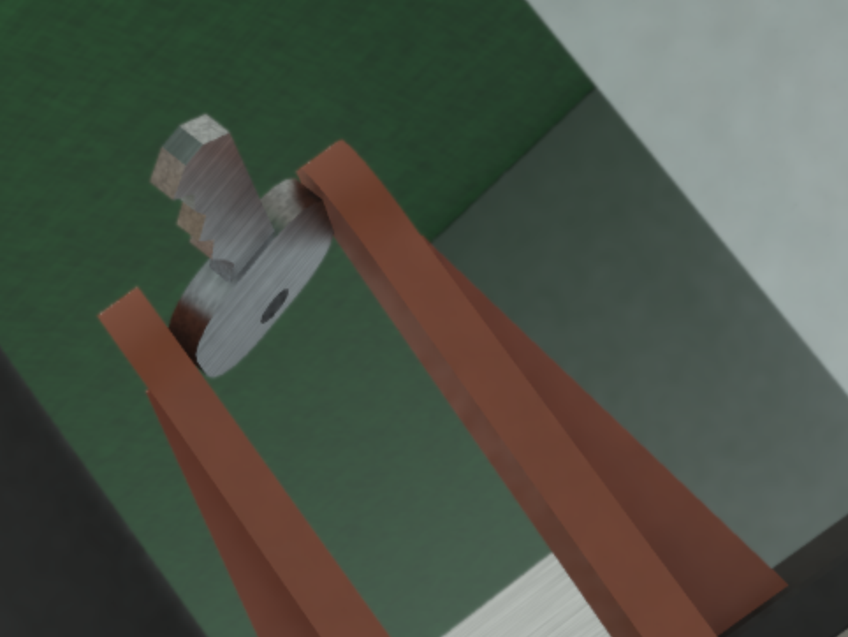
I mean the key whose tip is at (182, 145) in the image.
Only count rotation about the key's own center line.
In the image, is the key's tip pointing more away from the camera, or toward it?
Toward

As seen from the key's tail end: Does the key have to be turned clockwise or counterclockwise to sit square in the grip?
Counterclockwise
